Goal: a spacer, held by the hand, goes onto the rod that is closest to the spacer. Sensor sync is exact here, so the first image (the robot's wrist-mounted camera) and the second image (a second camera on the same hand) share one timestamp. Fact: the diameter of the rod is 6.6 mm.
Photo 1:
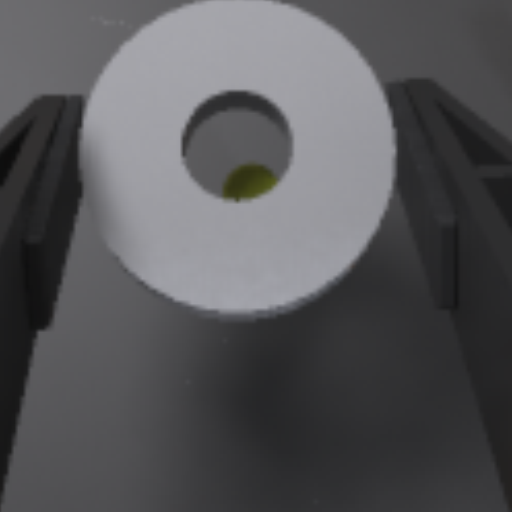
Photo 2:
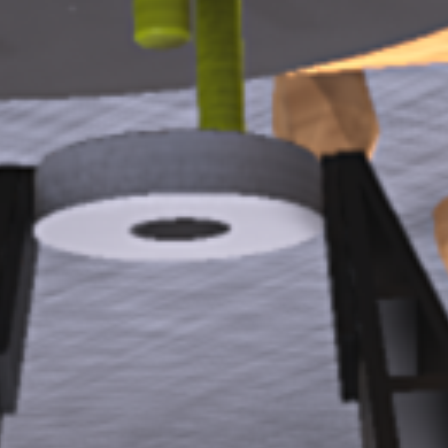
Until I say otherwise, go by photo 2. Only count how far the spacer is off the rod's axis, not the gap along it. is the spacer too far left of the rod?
no
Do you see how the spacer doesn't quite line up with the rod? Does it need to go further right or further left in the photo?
It needs to go further left.
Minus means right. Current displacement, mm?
-1.4 mm
